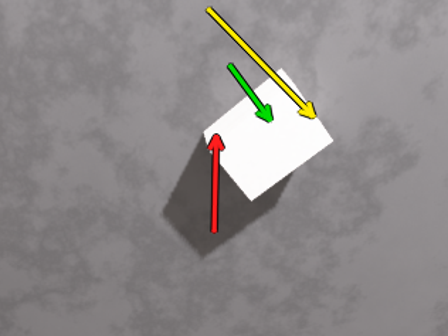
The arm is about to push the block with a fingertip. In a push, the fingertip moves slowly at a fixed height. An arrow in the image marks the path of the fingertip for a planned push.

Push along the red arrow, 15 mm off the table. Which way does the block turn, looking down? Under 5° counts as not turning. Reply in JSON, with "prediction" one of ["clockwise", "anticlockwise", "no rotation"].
{"prediction": "clockwise"}
